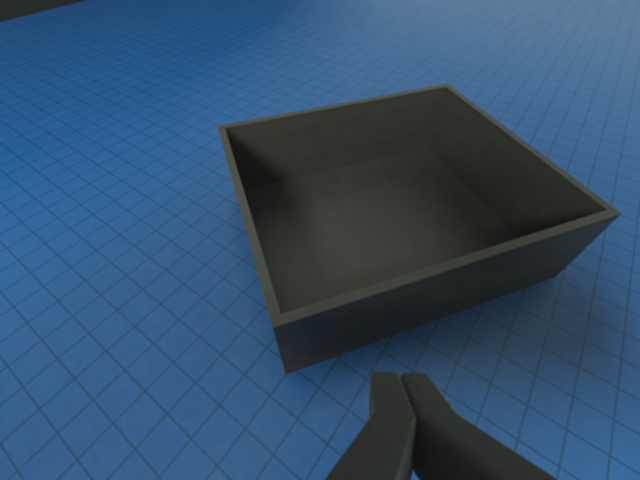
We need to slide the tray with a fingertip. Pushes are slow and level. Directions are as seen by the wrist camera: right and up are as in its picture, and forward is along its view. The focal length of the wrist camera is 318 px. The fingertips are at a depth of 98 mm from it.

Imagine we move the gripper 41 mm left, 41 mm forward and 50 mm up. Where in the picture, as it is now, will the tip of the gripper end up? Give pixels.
[281, 239]

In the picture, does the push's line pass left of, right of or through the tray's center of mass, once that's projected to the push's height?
Left of it

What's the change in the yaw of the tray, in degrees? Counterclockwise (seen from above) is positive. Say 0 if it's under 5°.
-20
